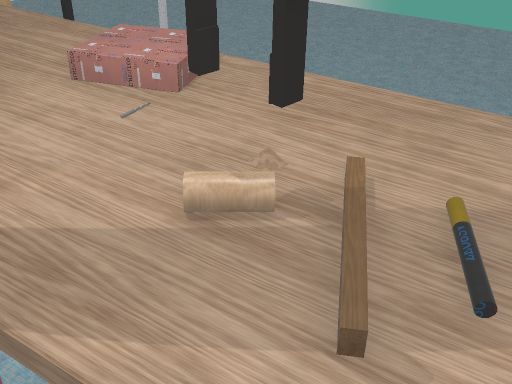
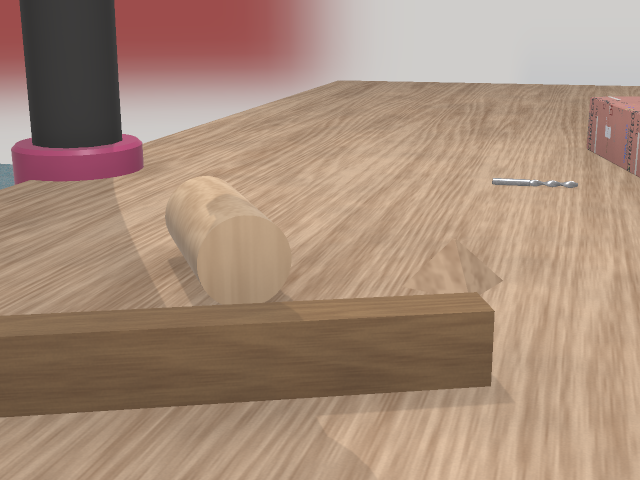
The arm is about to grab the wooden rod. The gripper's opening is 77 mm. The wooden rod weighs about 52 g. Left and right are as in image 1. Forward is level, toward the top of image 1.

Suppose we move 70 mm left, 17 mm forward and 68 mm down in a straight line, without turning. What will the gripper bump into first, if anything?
Nothing
